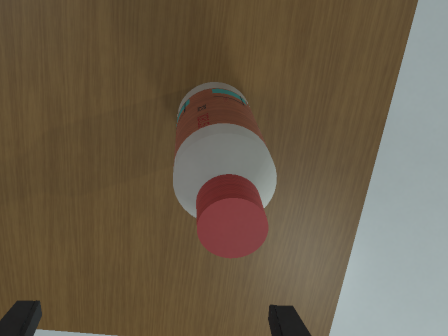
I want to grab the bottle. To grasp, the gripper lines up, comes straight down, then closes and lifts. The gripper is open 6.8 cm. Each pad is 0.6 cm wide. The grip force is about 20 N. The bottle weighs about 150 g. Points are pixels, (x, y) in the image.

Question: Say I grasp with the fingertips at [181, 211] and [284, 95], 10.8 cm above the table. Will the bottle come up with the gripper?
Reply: No
